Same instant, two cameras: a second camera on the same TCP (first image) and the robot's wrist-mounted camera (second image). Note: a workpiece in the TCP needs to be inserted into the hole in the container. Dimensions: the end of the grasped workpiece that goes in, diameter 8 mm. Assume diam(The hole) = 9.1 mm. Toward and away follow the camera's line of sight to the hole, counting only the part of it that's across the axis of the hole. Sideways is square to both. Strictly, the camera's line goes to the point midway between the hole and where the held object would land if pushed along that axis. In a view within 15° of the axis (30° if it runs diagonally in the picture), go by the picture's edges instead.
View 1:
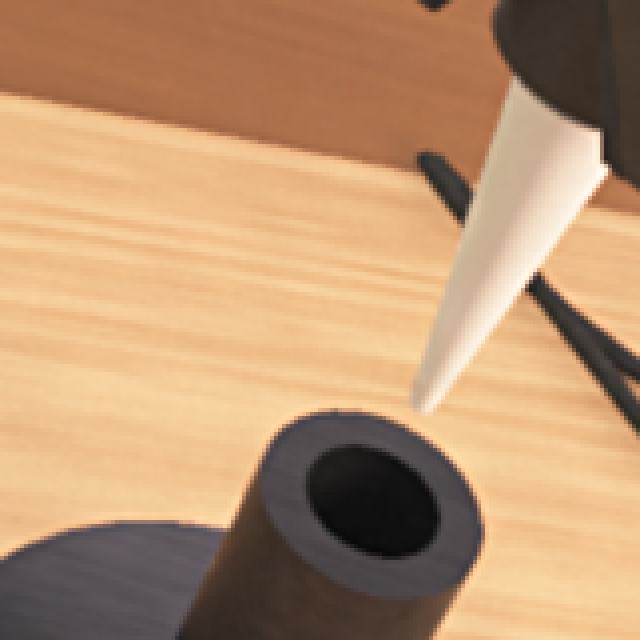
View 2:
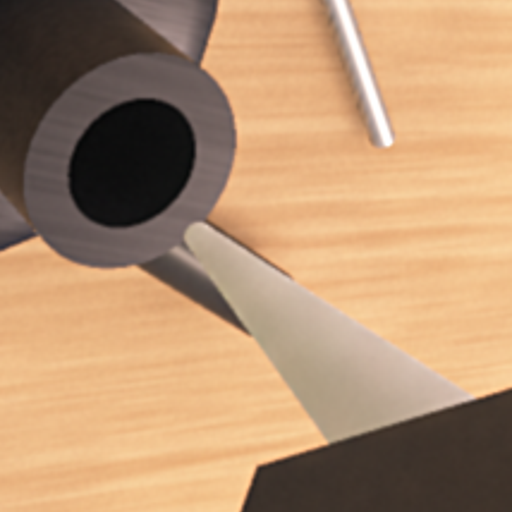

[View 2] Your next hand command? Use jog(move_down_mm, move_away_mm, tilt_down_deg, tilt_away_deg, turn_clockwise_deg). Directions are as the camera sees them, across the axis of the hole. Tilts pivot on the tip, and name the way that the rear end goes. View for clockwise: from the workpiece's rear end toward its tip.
jog(-0.4, 0.1, 0, 0, 0)
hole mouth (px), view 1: (373, 501)
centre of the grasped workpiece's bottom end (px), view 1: (420, 403)
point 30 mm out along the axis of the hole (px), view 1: (552, 160)
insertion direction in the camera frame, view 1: [-0.33, 0.75, 0.57]
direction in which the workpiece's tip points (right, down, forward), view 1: [-0.32, 0.76, 0.57]
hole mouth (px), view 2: (133, 164)
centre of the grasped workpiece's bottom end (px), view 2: (196, 234)
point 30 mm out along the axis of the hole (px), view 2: (394, 413)
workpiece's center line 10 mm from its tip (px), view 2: (280, 314)
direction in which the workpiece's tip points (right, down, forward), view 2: [-0.45, -0.47, 0.76]
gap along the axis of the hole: 9.4 mm
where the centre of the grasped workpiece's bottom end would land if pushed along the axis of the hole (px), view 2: (127, 168)
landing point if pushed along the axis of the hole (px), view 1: (368, 503)
